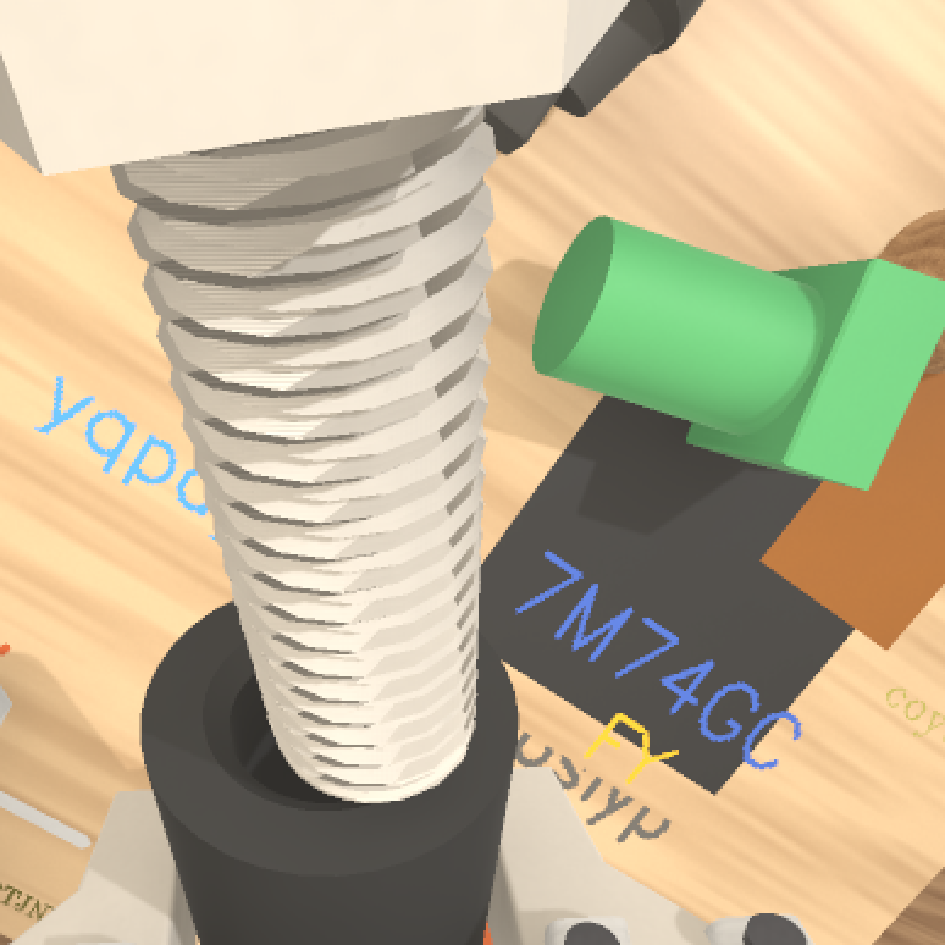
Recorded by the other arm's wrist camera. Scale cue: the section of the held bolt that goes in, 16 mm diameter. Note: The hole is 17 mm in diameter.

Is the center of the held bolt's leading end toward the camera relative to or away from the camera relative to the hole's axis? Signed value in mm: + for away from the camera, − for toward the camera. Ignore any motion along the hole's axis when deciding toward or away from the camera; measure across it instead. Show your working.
Tip at (373, 715), hole at (326, 703)
Gap along the axis ≈ 3.6 mm
Pushed straight in, it lands at (373, 743)
Its miss has a component of 42.1 px toward the camera
Scale that way ≈ 9.64 px/mm
Offset = 42.1 / 9.64 = 4.4 mm
=> -4.4
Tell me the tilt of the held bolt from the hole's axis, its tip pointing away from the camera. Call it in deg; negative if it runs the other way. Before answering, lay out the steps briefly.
If it were straight, the held bolt would be seen about 39° from end-on
It's seen about 33° from end-on
Its back end leans 39 - 33 = 6° toward the camera, so its tip points away from the camera
=> 6
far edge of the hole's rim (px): (325, 631)
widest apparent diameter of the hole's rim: 201 px
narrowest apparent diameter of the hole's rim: 156 px
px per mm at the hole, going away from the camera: 9.2
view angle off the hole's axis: 40 degrees
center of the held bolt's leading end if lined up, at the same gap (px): (324, 674)
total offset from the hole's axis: 5.7 mm
